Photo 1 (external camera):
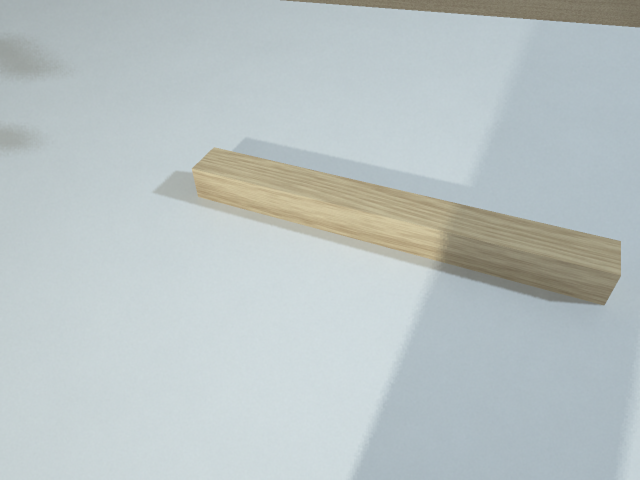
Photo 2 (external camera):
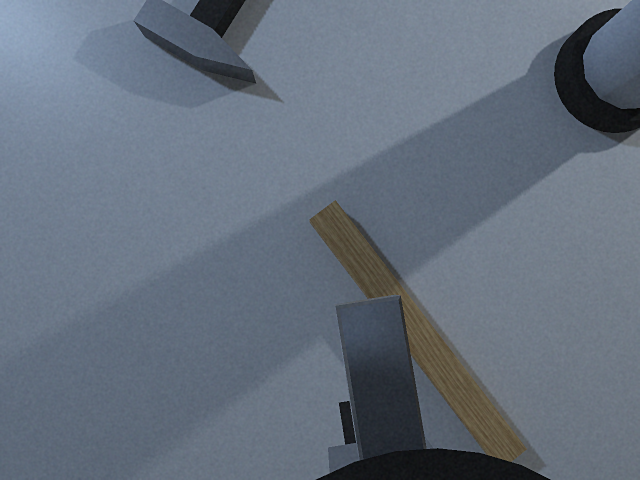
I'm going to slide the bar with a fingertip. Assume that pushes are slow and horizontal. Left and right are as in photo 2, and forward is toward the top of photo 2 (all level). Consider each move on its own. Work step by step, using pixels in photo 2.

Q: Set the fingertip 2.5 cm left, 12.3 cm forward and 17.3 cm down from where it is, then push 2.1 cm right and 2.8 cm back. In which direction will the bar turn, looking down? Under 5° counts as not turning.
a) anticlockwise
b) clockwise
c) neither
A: Center of mass: (413, 330)
Path: (304, 188) to (333, 226)
The line of the push goes through the center of mass.
That leaves almost no lever to turn it.
Answer: c

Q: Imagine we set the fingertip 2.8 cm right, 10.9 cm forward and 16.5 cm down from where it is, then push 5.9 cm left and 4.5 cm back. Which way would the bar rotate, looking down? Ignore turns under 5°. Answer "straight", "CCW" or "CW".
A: Center of mass: (413, 330)
Path: (377, 204) to (294, 266)
Looking along the push, its line passes 8.8 cm right of the center of mass.
Pushing on the right turns it counterclockwise.
Answer: CCW

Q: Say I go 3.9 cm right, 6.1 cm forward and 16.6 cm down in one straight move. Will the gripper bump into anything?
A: Path of the gripper's tip: (359, 429) to (392, 271)
Height above the table: 17.8 cm to 1.3 cm
After 17.3 cm, a finger hits the bar at (381, 261).
Answer: Yes

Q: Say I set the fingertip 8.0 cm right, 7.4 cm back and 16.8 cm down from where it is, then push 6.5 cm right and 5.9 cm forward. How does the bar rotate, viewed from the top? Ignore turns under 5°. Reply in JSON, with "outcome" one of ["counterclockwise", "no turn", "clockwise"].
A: Center of mass: (413, 330)
Path: (453, 464) to (543, 378)
Looking along the push, its line passes 8.6 cm right of the center of mass.
Pushing on the right turns it counterclockwise.
Answer: {"outcome": "counterclockwise"}

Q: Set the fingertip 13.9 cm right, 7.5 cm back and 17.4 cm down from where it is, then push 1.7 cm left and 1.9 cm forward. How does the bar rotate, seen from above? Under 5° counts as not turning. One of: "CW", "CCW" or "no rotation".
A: Center of mass: (413, 330)
Path: (534, 463) to (509, 436)
Looking along the push, its line passes 0.1 cm right of the center of mass.
That leaves almost no lever to turn it.
Answer: no rotation
